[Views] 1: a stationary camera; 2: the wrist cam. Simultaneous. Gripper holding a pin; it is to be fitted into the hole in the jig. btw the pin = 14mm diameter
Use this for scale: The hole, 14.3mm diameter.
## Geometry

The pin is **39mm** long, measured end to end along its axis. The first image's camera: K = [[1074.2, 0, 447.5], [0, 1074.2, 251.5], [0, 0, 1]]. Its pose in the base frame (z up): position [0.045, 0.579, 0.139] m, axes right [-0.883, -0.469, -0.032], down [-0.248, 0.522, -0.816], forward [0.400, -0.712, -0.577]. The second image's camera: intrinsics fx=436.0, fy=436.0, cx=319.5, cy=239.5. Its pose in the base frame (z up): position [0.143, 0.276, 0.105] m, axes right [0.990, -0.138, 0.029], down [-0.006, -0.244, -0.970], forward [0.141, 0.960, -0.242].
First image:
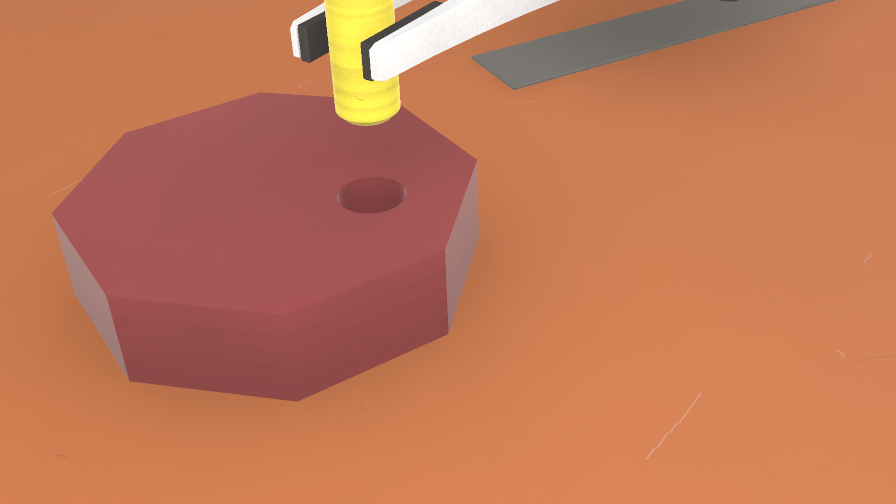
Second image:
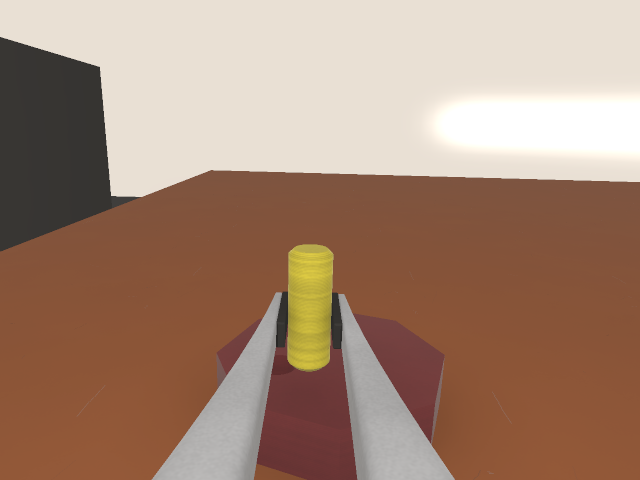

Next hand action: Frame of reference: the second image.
Move the pin 10.8 mm left and 14.8 mm away from the camera. Then slide it straight in.
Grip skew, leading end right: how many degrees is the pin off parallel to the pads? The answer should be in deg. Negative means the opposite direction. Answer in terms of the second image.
+0.3
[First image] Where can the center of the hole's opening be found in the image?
(371, 194)
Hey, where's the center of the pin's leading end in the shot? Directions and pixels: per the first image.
(368, 113)
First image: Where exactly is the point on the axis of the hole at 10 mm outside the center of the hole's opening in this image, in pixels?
(368, 152)
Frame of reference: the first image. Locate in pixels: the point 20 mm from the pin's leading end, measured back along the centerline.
(361, 27)
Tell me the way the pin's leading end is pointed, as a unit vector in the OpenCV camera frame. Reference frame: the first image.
[0.03, 0.81, 0.58]
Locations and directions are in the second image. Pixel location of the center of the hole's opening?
(277, 364)
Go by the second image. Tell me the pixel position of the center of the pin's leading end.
(308, 362)
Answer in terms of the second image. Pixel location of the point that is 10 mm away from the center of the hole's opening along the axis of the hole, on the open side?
(277, 339)
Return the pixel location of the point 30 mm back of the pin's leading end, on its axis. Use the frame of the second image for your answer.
(310, 277)
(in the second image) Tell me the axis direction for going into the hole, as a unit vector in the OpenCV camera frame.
[-0.03, 0.97, 0.24]
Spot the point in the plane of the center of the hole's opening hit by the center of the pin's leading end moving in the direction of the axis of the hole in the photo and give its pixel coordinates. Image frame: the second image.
(307, 387)
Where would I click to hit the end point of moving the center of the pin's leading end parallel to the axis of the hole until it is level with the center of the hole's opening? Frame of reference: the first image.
(371, 150)
